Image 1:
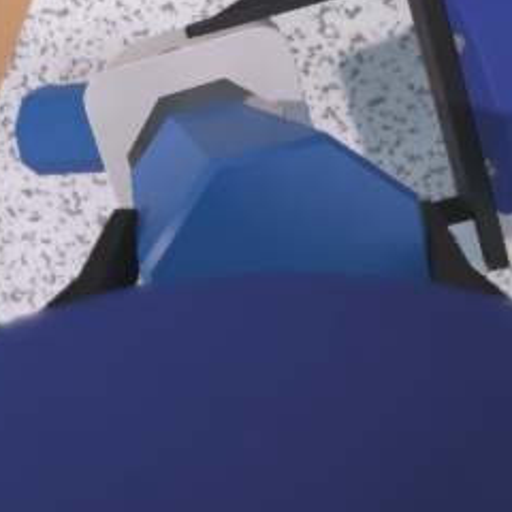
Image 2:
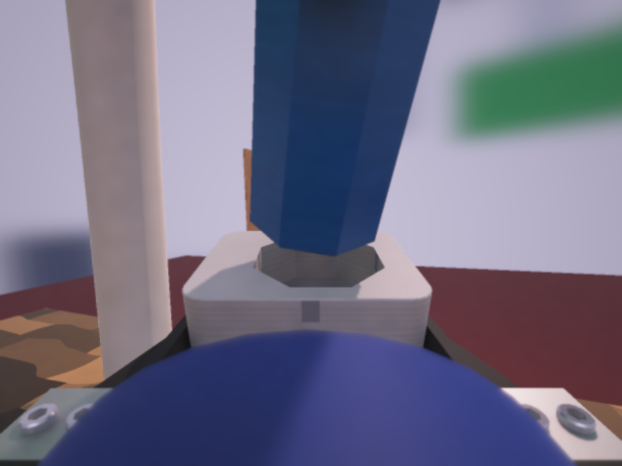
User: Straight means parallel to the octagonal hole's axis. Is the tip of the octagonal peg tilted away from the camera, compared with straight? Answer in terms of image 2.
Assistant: Yes

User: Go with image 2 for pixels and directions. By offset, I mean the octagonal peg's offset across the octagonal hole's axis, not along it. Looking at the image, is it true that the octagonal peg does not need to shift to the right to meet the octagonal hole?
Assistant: No

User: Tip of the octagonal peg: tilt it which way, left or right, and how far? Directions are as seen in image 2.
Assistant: 7° to the right

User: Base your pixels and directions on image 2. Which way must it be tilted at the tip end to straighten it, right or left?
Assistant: right

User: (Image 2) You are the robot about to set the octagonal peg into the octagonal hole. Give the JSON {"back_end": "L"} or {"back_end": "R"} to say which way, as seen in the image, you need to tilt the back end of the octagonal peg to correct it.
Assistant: {"back_end": "L"}
